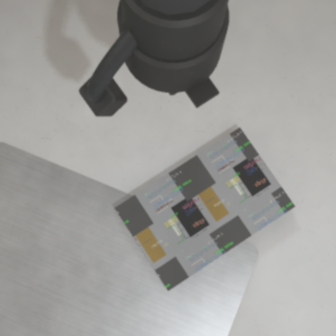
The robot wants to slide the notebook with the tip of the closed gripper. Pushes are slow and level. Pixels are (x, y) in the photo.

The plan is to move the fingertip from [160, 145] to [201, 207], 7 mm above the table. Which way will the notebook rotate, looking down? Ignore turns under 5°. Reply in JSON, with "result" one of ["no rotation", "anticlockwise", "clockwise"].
{"result": "no rotation"}
